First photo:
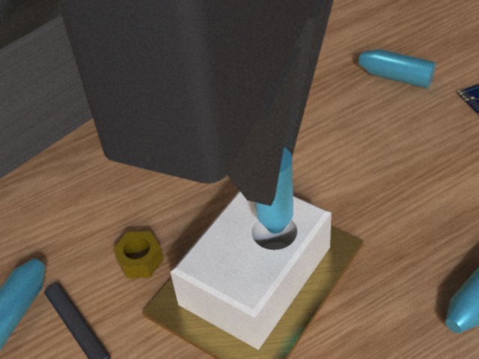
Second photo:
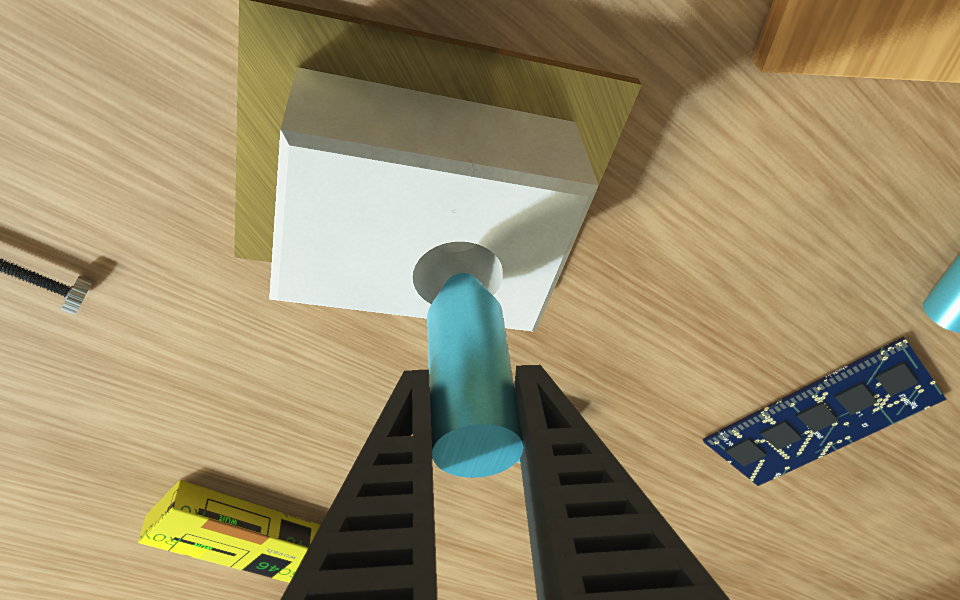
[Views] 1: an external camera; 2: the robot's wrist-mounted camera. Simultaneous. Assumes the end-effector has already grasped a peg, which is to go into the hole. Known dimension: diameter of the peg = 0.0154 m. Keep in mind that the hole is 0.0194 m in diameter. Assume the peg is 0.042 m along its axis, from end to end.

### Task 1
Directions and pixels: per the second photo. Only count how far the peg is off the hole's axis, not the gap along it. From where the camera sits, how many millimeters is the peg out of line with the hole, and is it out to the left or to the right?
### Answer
0.7 mm, to the right
